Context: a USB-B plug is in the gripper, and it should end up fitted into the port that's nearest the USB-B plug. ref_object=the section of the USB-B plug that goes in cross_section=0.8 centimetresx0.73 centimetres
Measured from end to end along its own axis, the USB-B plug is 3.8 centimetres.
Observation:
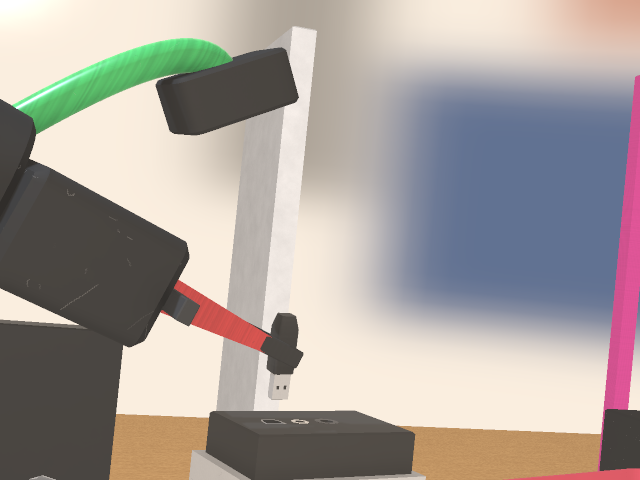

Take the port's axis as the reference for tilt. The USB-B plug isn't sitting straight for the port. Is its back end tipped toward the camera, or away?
Toward
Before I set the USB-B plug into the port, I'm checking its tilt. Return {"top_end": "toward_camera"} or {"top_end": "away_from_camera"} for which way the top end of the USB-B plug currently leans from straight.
{"top_end": "toward_camera"}
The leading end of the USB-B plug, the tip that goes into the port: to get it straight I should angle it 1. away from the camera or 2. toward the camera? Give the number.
2
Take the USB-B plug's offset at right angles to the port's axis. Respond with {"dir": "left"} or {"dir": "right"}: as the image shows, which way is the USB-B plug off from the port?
{"dir": "right"}
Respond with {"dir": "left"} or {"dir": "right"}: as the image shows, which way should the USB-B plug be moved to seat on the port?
{"dir": "left"}
